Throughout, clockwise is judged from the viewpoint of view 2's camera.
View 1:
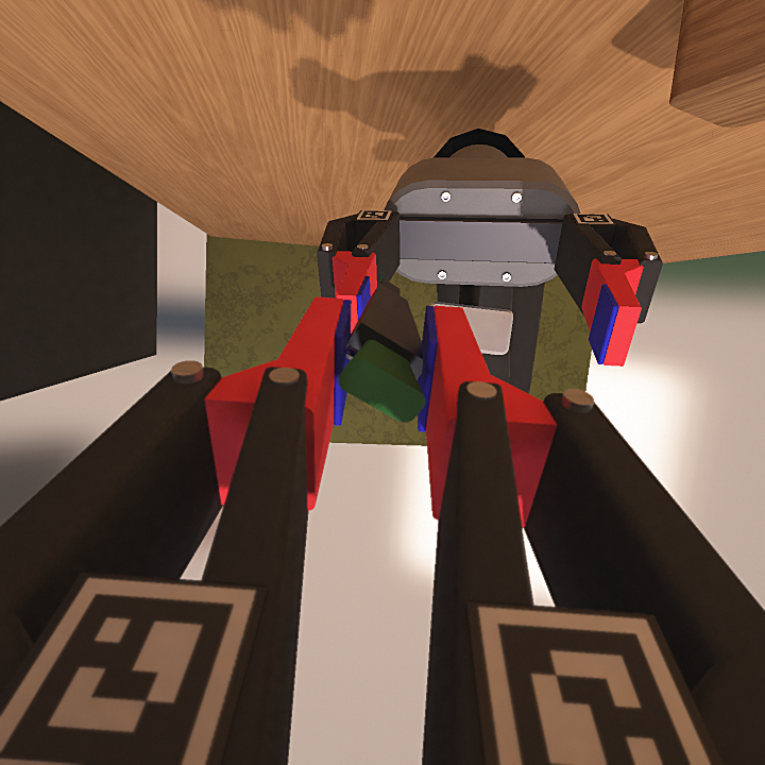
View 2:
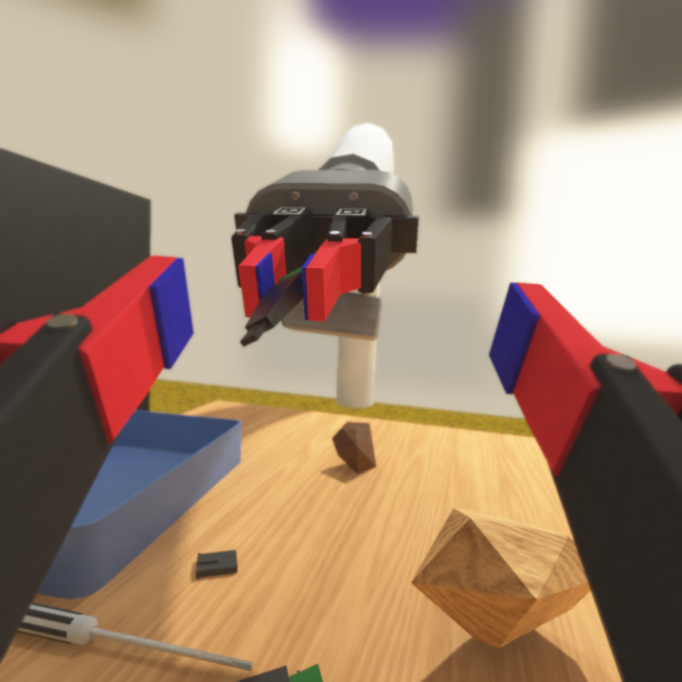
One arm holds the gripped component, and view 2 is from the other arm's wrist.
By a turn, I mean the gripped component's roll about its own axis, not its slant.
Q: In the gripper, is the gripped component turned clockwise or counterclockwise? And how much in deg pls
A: counterclockwise, 29.1°

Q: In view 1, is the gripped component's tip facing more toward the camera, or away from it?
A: away

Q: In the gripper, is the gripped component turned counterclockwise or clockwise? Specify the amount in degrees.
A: counterclockwise, 29.1°
